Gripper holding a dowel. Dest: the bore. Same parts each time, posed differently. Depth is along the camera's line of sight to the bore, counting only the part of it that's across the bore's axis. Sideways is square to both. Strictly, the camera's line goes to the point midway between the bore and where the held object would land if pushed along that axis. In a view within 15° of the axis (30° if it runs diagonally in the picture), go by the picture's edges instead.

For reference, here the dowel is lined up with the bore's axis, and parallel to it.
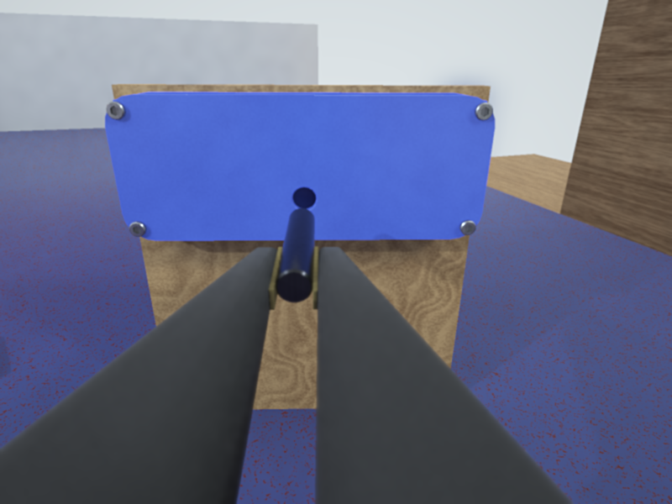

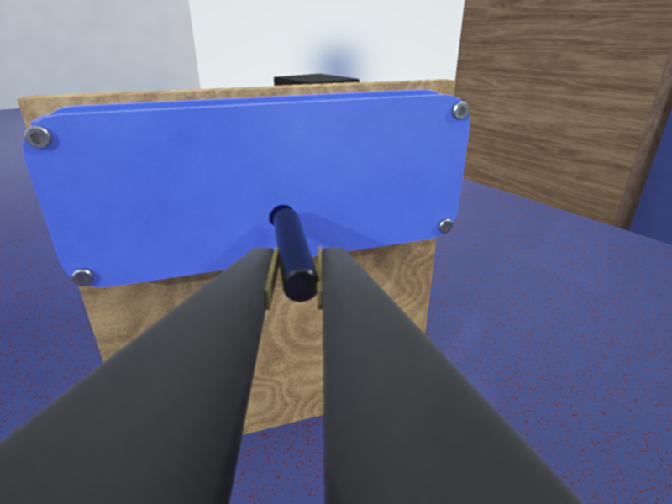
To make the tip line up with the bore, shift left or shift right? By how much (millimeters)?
left, 0.8 mm
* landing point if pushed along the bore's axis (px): [282, 213]

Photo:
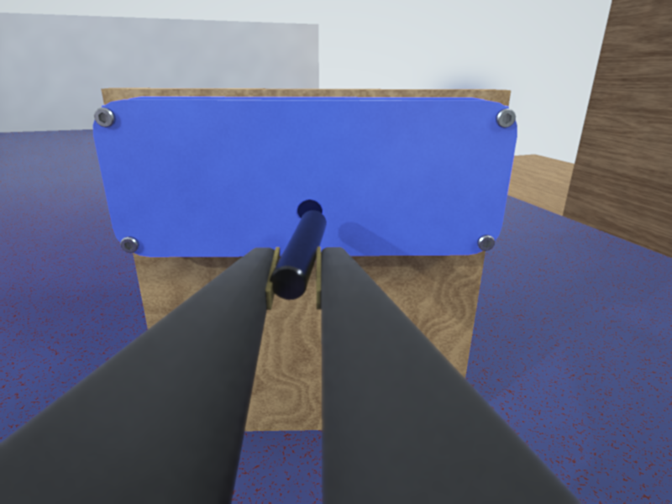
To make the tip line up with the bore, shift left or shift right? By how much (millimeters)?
left, 1.6 mm
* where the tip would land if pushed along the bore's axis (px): [314, 212]

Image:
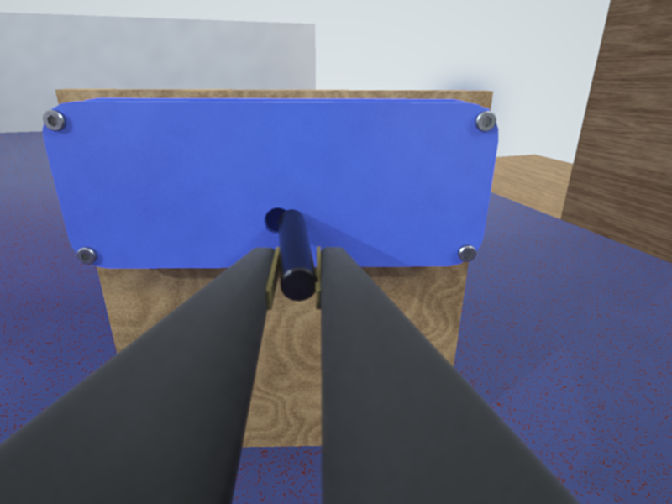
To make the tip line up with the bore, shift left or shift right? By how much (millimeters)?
left, 4.4 mm
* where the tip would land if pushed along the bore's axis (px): [291, 220]

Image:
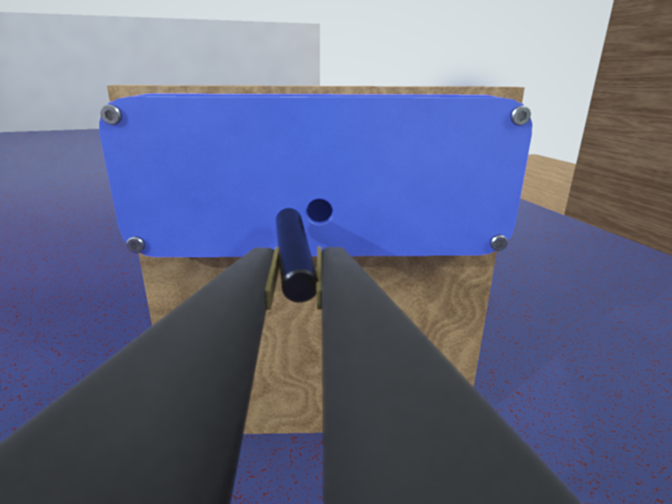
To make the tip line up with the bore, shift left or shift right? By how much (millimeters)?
right, 10.6 mm
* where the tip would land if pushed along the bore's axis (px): [290, 212]

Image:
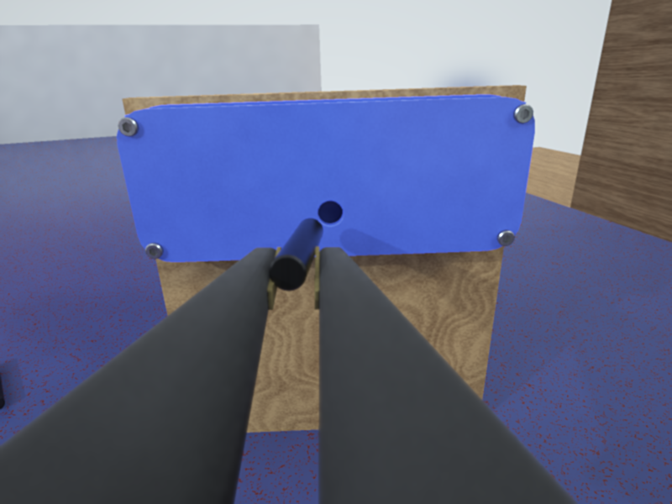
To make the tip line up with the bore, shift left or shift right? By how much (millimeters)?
right, 7.2 mm
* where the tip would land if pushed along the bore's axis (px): [311, 218]

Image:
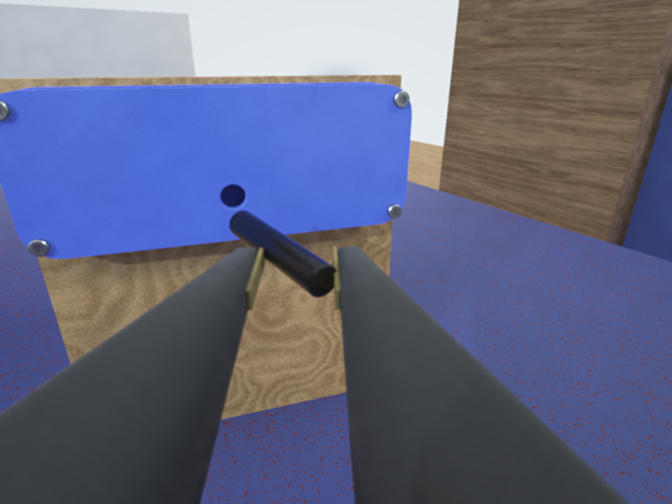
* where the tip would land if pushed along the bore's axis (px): [234, 202]
